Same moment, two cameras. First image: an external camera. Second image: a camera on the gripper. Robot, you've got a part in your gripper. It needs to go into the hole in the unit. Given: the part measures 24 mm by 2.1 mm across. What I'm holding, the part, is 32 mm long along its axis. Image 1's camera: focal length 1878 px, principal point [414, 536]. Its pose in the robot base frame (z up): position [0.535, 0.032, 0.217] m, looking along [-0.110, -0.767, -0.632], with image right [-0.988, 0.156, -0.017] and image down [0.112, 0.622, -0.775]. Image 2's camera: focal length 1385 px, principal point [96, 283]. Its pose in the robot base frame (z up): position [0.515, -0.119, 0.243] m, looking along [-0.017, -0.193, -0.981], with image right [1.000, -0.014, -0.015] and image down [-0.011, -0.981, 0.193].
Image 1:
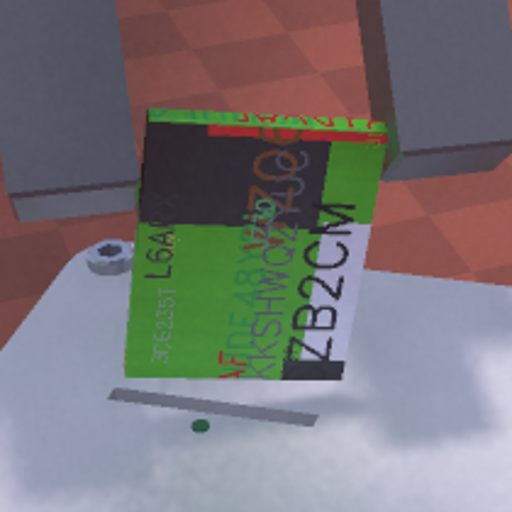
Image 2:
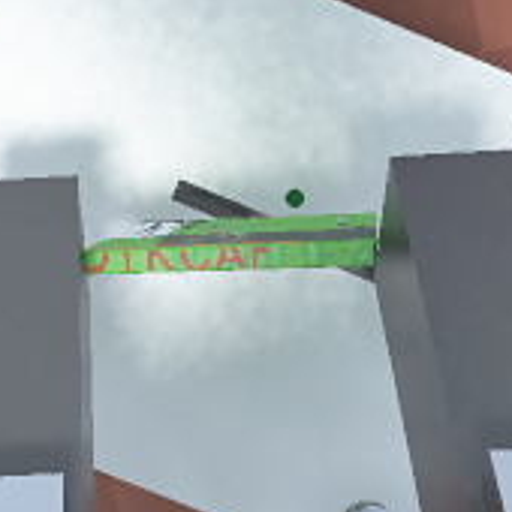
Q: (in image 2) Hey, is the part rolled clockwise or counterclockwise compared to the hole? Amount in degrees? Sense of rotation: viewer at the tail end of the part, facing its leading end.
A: 26° counterclockwise
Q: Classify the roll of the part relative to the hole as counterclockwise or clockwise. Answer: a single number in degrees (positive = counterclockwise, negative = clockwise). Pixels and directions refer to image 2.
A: 26
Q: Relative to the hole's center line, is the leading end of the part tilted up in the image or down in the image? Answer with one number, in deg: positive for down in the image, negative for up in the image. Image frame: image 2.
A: 4
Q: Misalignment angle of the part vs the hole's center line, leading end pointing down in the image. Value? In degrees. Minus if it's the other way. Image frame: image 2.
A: 4
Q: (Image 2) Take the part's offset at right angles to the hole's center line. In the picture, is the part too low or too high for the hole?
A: It's too high in the picture.
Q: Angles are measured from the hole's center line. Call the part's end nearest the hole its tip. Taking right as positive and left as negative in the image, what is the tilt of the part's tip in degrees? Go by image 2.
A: 11°
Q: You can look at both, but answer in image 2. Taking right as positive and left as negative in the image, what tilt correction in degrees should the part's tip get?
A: -11°
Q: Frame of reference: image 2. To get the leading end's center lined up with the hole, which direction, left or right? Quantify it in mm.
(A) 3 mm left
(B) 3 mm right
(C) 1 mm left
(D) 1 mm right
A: B
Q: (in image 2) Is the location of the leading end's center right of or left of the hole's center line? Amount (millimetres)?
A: 3 mm left
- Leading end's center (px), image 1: [233, 374]
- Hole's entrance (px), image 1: [212, 407]
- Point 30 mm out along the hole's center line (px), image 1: [187, 166]
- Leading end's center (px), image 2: [259, 227]
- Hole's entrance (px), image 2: [279, 231]
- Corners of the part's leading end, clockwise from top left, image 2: [144, 221], [376, 212], [377, 232], [145, 241]
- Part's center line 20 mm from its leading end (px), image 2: [240, 244]
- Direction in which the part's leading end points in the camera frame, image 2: [0.20, -0.12, 0.97]
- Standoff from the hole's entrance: 5 mm
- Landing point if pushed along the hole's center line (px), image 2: [254, 220]
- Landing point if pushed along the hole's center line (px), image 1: [237, 411]
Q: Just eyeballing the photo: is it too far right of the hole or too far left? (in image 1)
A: It's too far right.
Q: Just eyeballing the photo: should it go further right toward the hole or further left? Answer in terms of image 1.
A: It should go further left.
